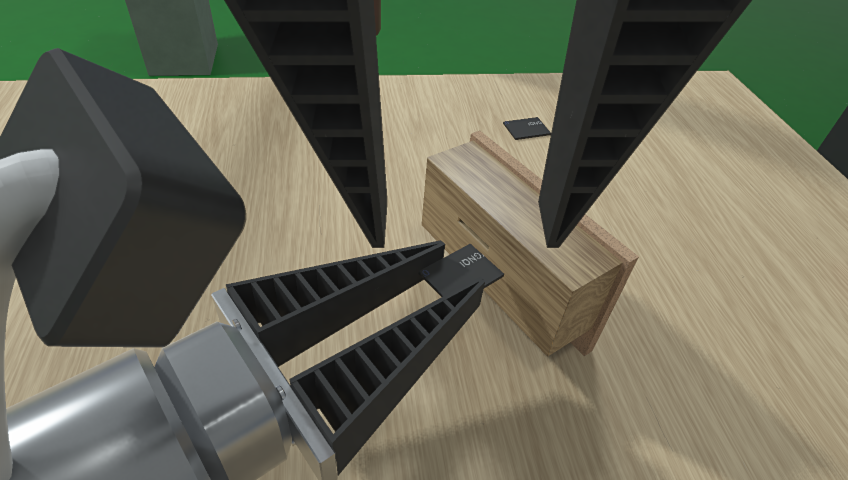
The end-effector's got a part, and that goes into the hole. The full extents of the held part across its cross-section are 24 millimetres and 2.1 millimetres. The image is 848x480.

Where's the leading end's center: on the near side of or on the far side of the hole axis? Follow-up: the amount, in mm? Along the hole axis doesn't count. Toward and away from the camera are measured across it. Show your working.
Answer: Leading end at (486, 259), hole at (472, 233)
Gap along the axis ≈ 8.6 mm
Pushed straight in, it lands at (500, 252)
Its miss has a component of 16.5 px to the near side
Scale that way ≈ 1.07 px/mm
Offset = 16.5 / 1.07 = 15.4 mm
Answer: 15.4 mm to the near side

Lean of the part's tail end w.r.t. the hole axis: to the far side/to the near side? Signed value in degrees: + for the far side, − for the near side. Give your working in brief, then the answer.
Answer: Leading end at (486, 259)
30 mm back along its center line: (438, 287)
If it were straight, that would be at (435, 284)
The difference has a component of 1.0 px to the near side
At about 0.95 px/mm, that's 1.0 / 0.95 = 1.1 mm
Its tail end leans asin(1.1 / 30) = 2° that way, so its leading end points to the far side
Answer: -2

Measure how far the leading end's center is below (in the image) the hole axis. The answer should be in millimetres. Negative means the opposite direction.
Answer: 14.4

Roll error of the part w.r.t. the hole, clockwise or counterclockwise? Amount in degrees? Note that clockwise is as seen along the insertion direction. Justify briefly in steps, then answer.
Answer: Across its leading end, its midline runs from (470, 244) to (504, 275)
Matched to the hole, that would run from (470, 244) to (504, 275)
So it's rolled about 0°
Answer: 0°

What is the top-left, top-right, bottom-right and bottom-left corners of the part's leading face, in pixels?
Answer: (470, 243), (504, 273), (503, 276), (469, 246)

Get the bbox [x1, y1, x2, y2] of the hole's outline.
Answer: [458, 218, 488, 250]

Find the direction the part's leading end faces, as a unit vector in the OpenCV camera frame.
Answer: [0.78, -0.39, 0.48]
